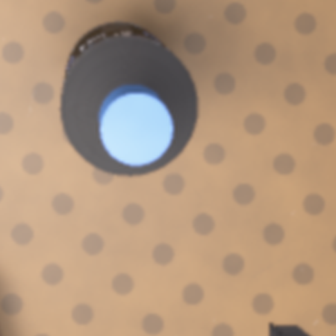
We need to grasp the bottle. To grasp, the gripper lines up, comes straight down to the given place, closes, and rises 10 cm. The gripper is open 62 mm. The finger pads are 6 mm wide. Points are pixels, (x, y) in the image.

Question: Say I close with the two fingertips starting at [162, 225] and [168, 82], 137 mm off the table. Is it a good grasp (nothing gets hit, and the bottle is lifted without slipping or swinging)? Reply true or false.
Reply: false
